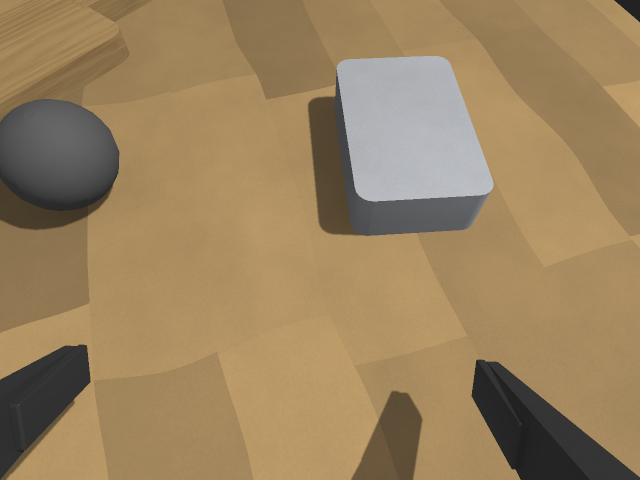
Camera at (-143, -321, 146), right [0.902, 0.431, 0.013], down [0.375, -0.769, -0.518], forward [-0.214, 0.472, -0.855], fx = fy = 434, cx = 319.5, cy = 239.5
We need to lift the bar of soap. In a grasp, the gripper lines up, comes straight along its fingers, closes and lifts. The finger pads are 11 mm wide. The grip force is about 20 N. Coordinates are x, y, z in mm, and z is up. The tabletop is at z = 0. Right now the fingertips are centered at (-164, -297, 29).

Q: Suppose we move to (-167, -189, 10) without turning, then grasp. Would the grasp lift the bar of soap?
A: Yes.

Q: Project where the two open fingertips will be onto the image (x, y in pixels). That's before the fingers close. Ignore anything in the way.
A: (278, 143) and (521, 151)

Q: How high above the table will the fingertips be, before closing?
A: 10 mm
